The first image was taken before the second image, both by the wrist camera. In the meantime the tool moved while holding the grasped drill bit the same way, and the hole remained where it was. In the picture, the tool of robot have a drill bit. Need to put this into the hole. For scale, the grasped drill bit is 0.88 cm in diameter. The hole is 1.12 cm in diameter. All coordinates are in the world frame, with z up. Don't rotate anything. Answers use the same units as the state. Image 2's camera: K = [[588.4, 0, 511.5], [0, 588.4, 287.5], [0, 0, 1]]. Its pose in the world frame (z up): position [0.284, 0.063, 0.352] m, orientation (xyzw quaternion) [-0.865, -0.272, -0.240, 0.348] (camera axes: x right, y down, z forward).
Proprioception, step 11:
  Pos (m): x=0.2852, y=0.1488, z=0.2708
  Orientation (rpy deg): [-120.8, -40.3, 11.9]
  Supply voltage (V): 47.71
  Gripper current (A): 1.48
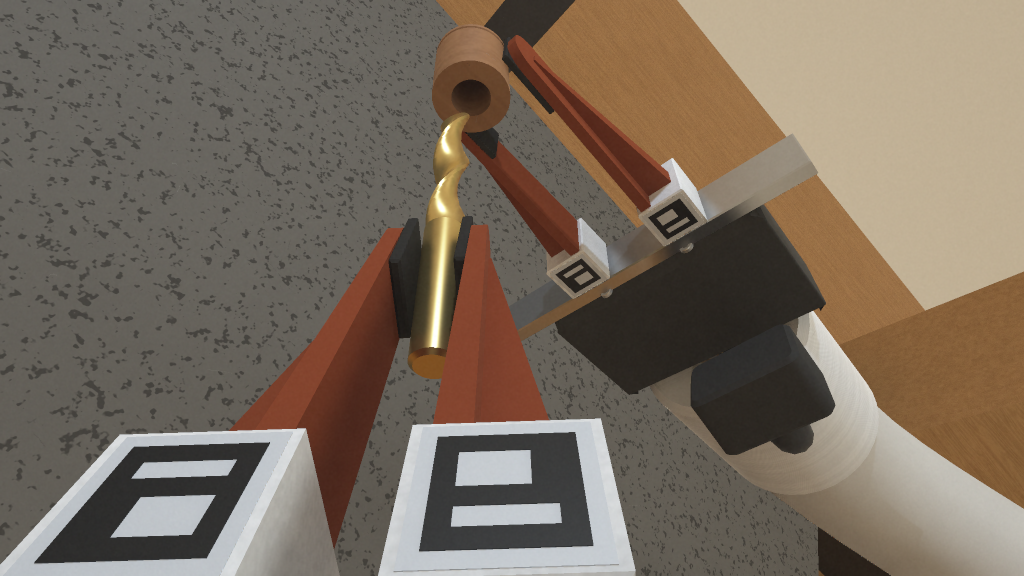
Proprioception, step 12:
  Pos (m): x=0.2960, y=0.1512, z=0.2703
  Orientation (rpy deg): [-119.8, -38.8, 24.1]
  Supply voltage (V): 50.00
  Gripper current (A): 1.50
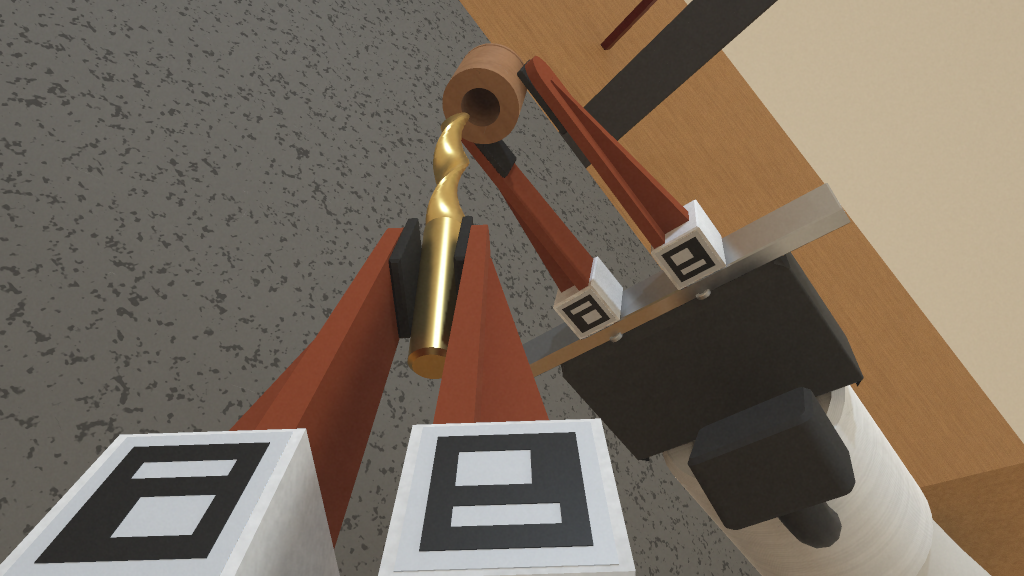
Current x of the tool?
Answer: 0.2960 m
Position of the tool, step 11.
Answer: x=0.2852, y=0.1488, z=0.2708
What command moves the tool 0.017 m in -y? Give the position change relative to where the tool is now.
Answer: x=0.0000, y=-0.0170, z=0.0000
